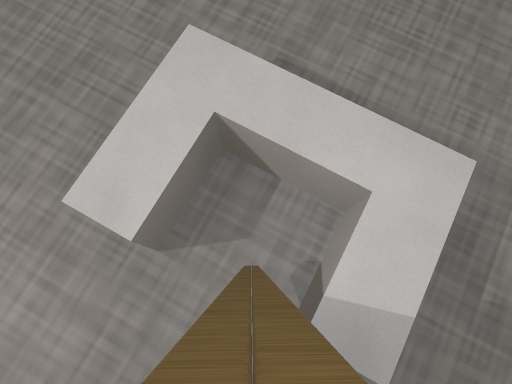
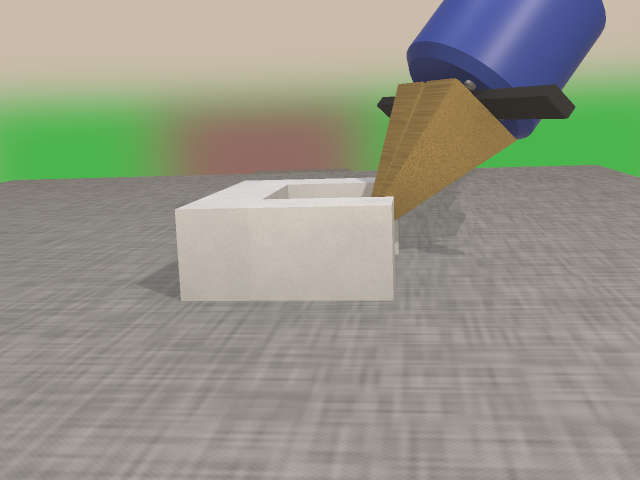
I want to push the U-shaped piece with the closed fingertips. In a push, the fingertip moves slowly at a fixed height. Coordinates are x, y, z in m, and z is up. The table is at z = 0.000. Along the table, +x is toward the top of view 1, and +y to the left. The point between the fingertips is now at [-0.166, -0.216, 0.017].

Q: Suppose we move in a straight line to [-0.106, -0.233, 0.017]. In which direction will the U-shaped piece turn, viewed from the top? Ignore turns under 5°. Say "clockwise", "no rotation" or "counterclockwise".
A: no rotation
